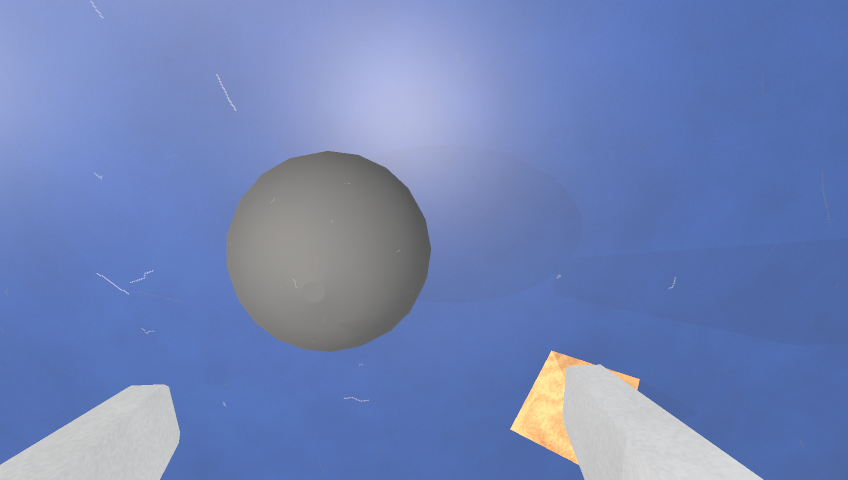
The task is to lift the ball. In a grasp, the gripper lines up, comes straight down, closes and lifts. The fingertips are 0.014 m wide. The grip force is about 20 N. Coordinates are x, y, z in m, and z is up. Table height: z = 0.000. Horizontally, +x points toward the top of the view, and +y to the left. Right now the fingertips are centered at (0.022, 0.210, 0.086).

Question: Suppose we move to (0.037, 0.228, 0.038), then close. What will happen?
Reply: It's held firmly, and lifts cleanly.
